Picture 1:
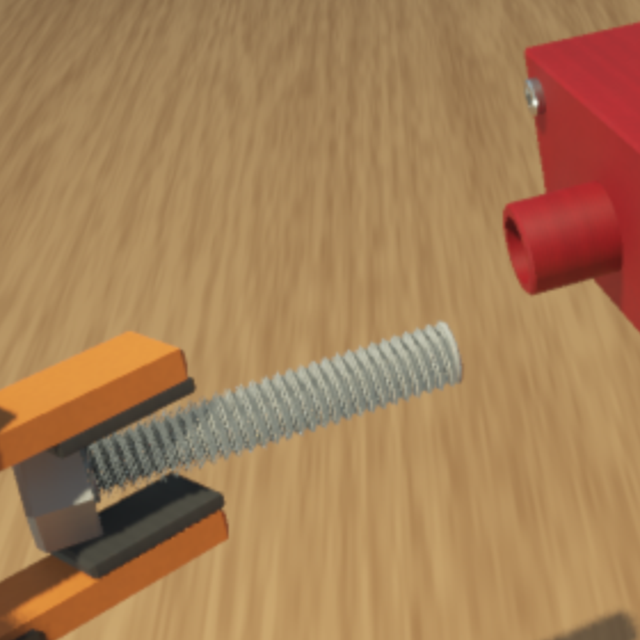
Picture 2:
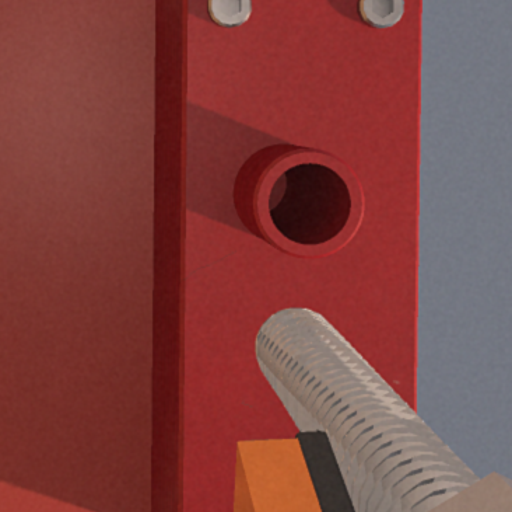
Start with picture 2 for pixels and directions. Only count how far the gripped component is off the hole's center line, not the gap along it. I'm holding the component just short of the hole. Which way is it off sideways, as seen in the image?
Left.
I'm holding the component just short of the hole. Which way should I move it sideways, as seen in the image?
Right.
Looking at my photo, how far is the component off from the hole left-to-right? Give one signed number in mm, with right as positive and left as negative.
-4.8 mm
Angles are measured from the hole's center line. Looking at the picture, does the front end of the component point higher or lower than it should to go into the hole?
higher
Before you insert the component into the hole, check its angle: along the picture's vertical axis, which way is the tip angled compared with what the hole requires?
Up
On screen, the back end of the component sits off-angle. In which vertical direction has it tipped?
Down
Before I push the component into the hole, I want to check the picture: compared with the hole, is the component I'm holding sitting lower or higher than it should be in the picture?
lower
